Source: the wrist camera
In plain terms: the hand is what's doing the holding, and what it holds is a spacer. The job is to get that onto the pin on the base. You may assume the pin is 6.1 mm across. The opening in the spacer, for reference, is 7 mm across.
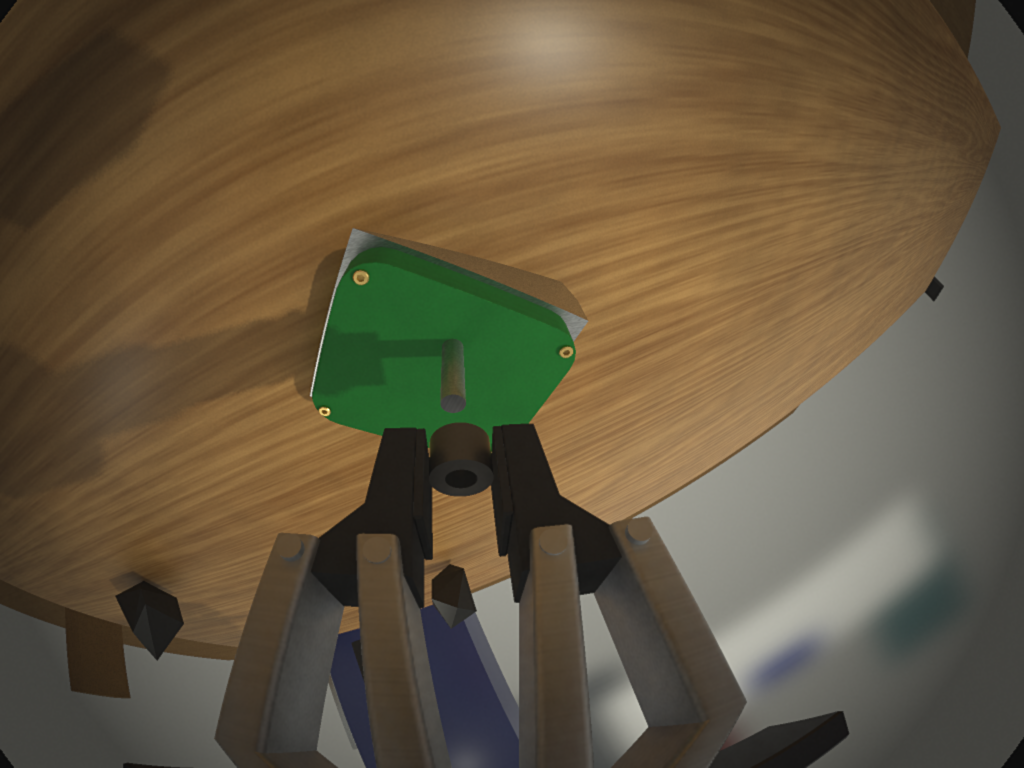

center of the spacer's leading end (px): [459, 441]
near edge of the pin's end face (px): [452, 394]
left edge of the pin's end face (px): [440, 404]
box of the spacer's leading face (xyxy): [429, 421, 489, 460]
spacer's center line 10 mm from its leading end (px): [461, 477]
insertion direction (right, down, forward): [-0.11, -0.66, 0.74]
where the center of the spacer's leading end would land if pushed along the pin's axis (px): [458, 416]
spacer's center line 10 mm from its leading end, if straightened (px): [461, 477]
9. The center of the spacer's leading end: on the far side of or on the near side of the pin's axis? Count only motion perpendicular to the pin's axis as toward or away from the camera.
far side
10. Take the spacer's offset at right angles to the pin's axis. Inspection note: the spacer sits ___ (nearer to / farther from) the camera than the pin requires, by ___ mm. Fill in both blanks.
Farther from, 4.4 mm
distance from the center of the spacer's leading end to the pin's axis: 4.6 mm
